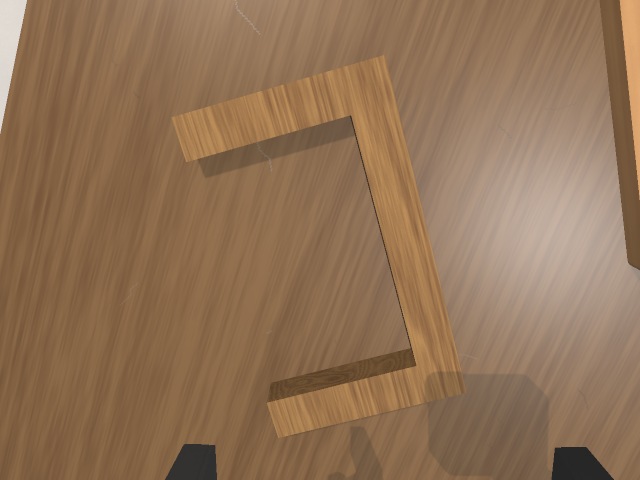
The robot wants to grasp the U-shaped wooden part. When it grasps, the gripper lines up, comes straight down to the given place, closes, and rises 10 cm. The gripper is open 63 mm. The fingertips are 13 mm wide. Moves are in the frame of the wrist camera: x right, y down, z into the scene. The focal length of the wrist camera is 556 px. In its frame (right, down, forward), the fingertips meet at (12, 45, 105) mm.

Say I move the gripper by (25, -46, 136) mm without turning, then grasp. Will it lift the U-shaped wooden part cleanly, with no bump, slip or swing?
No.

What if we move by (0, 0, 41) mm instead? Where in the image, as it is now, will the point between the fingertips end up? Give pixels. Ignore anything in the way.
(365, 409)

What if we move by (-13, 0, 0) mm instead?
(316, 476)

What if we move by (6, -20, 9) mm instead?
(410, 359)
